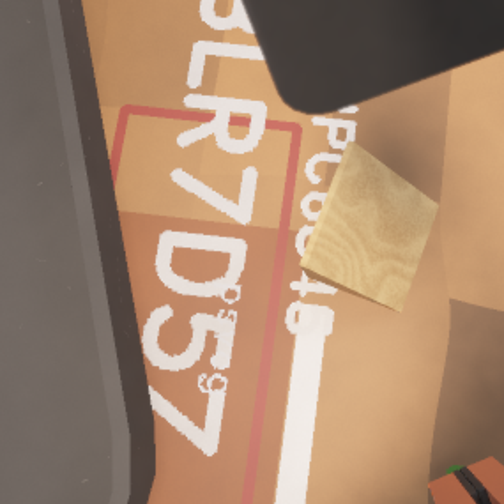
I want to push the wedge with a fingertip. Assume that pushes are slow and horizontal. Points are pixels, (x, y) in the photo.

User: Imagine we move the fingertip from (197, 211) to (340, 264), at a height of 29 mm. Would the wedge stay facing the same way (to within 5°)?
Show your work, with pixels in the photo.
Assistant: In the photo, it goes mostly right.
The center of mass is at (361, 230). Projected to the push's height, it's at (362, 222).
The push's line passes below the center of mass.
Pushing right, below the center of mass, turns it counterclockwise.
Answer: No.
